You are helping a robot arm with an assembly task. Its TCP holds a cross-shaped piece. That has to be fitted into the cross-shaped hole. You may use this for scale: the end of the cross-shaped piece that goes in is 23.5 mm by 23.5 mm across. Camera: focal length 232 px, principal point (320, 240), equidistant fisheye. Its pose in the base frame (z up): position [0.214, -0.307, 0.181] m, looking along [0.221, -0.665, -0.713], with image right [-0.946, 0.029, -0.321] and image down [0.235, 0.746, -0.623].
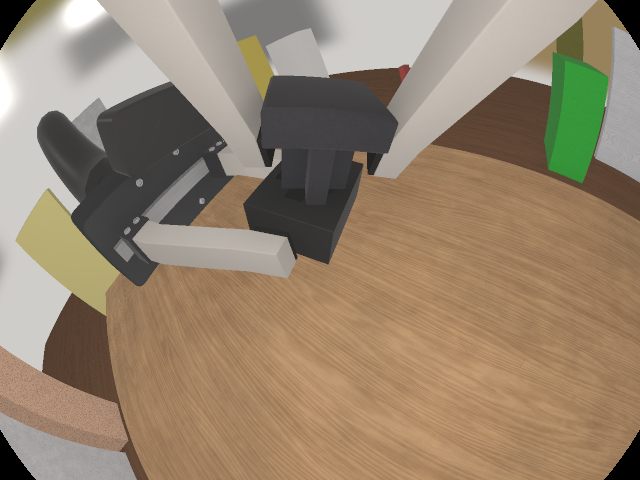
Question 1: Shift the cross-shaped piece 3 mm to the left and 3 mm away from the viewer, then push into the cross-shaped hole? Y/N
No. Tilt the cross-shaped piece's back end 3° to the left, pivoting on its tip. Roll it 27° clockwise, as seen from its back end. Then make that move, and push it straight in.
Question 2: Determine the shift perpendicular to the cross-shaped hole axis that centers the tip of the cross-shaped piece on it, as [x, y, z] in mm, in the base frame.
[2.5, -2.5, 1.2]
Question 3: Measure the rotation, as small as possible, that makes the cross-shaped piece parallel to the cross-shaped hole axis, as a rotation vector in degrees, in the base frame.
[1, 3, 0]
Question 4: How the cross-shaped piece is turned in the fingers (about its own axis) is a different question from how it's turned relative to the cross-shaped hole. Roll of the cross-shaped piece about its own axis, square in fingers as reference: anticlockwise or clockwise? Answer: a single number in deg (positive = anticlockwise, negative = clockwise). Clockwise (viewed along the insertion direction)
10
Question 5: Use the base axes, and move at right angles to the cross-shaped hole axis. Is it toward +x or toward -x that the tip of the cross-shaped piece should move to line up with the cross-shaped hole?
+x
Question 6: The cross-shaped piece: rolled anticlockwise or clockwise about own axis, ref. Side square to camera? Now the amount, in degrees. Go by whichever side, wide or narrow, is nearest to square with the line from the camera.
9° anticlockwise
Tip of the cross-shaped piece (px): (313, 182)
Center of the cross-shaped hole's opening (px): (305, 180)
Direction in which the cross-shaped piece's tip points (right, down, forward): [-0.11, 0.58, 0.80]
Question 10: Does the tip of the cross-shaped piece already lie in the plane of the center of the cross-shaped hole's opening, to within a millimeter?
Yes
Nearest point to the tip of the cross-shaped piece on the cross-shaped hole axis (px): (305, 178)
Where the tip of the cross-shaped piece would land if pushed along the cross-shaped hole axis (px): (312, 184)
